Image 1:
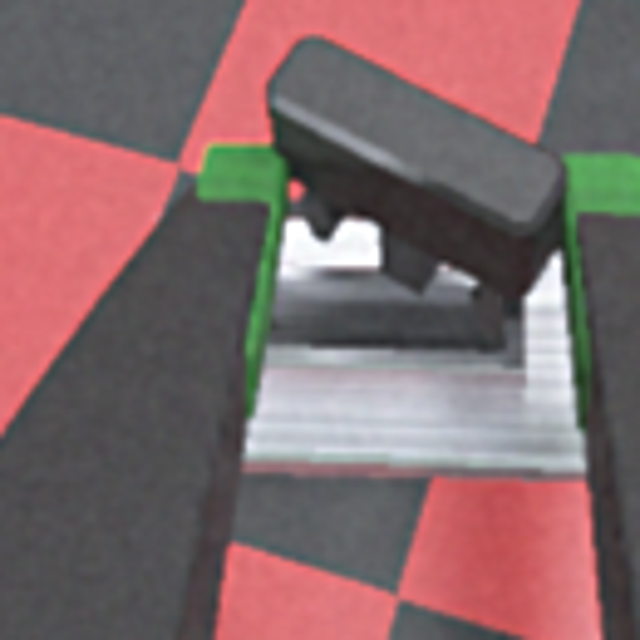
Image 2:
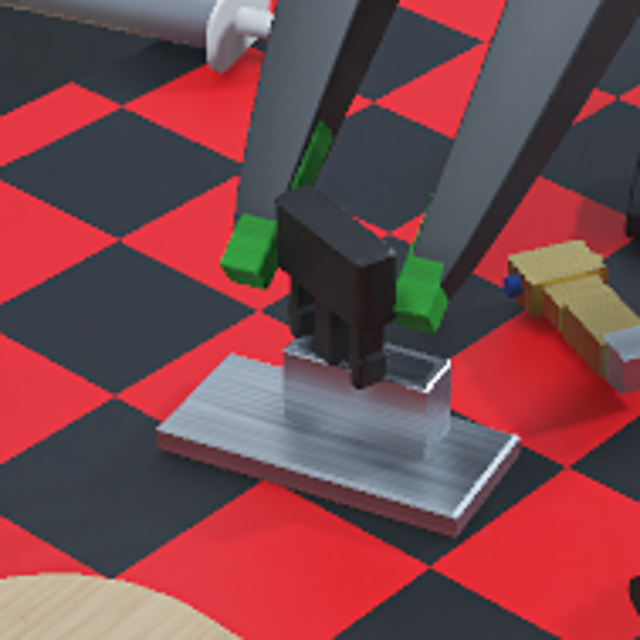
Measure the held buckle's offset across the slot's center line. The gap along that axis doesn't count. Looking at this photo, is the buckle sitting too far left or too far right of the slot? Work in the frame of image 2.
It's sitting too far left.
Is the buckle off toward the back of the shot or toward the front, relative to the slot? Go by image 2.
Toward the front
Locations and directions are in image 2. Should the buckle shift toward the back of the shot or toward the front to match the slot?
Toward the back
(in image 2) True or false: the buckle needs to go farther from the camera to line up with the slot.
True
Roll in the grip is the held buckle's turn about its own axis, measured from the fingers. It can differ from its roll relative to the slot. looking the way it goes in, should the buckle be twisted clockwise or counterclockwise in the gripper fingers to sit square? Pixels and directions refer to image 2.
counterclockwise
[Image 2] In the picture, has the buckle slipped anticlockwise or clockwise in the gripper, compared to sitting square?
clockwise
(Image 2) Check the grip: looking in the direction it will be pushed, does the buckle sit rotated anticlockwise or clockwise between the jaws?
It sits rotated clockwise between the jaws.
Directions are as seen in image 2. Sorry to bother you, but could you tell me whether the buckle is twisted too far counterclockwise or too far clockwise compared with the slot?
Clockwise
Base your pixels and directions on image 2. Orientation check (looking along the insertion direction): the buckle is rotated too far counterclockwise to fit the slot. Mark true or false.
False
